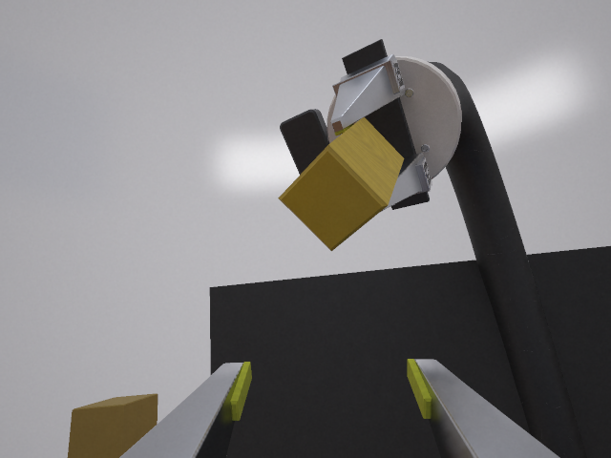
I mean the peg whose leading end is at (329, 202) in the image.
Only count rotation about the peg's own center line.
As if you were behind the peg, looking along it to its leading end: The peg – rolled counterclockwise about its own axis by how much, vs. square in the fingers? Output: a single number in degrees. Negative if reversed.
-25
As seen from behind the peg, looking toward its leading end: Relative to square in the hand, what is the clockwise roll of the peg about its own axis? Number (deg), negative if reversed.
25
